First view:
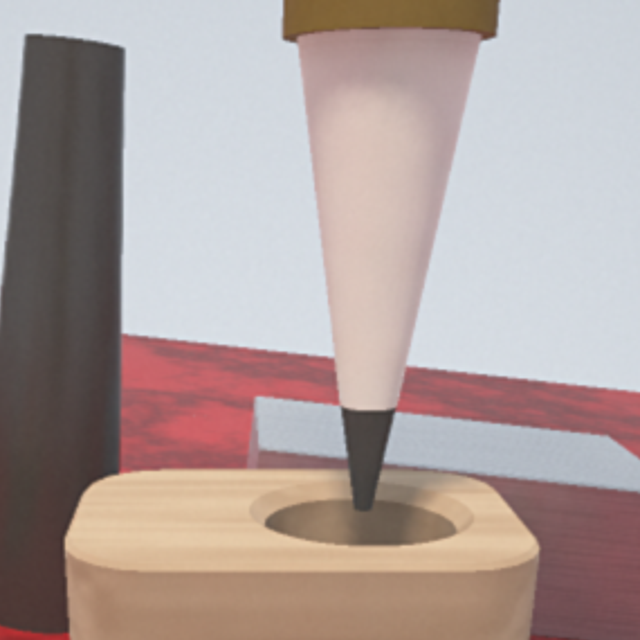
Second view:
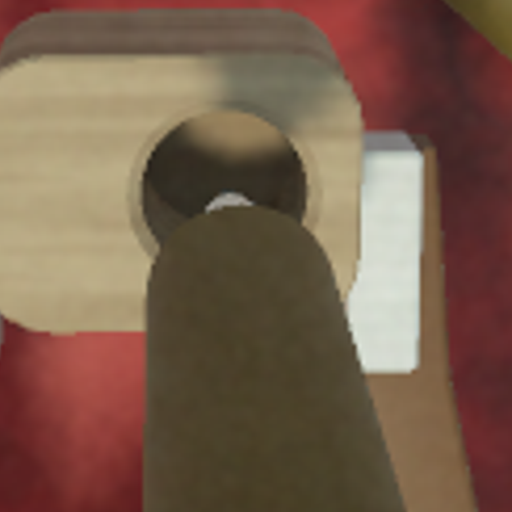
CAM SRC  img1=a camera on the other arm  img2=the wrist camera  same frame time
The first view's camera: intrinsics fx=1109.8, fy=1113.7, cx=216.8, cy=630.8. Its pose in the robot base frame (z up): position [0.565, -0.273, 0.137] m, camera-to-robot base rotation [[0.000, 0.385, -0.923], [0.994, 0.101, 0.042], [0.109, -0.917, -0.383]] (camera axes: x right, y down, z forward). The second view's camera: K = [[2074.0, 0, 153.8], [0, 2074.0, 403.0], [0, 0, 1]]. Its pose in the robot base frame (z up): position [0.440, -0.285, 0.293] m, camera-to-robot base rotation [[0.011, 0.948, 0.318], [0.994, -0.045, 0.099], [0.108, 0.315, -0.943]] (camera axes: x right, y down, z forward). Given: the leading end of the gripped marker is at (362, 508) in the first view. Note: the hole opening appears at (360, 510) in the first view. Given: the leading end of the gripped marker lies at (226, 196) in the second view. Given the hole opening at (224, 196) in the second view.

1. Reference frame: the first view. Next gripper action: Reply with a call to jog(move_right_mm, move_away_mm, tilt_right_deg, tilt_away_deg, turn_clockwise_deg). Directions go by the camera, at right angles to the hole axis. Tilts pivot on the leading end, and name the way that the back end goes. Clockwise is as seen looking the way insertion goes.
jog(-0.2, -0.1, 0, 0, 0)
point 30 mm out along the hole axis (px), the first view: (382, 81)
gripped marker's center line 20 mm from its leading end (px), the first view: (377, 236)
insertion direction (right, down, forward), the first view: [0.00, 0.92, 0.39]
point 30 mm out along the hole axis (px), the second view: (237, 288)
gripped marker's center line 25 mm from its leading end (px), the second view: (237, 270)
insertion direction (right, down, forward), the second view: [0.00, -0.33, 0.95]
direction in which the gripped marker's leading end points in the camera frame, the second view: [0.00, -0.33, 0.95]
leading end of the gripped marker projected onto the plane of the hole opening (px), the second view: (226, 195)
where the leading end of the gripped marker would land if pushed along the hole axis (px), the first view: (362, 510)
